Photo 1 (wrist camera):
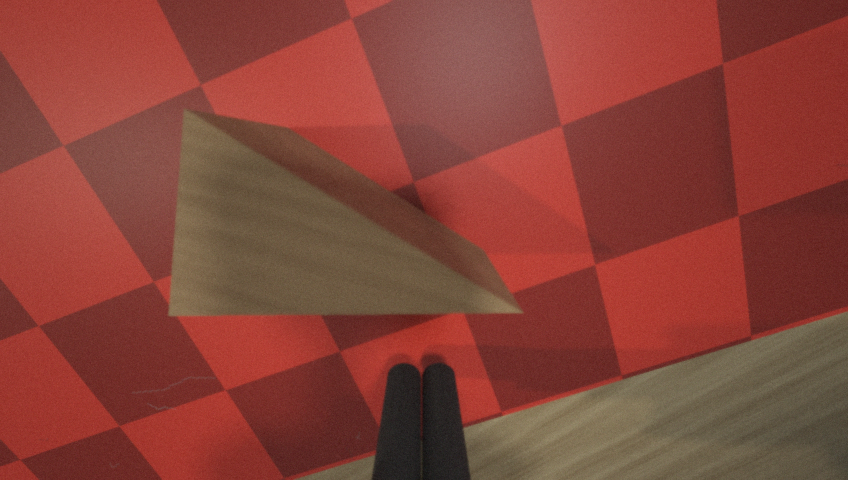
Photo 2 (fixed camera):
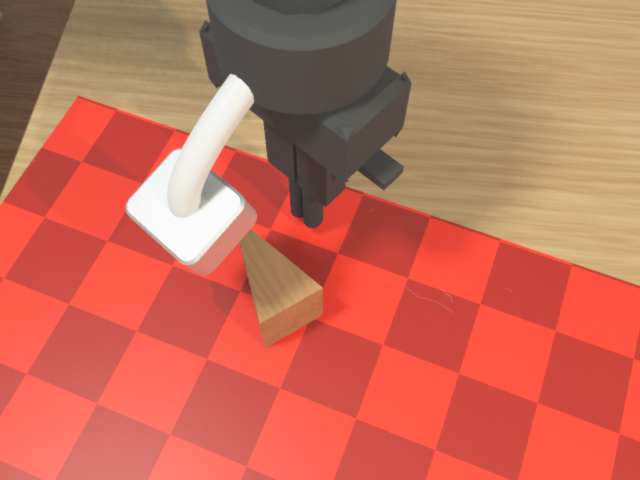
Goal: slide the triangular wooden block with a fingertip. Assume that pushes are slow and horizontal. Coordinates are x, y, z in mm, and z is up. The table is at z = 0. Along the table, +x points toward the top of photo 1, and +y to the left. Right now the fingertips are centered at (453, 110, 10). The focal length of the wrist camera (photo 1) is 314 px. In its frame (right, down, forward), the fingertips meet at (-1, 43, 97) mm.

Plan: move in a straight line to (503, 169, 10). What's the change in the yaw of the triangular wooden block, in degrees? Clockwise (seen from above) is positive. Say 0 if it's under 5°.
26
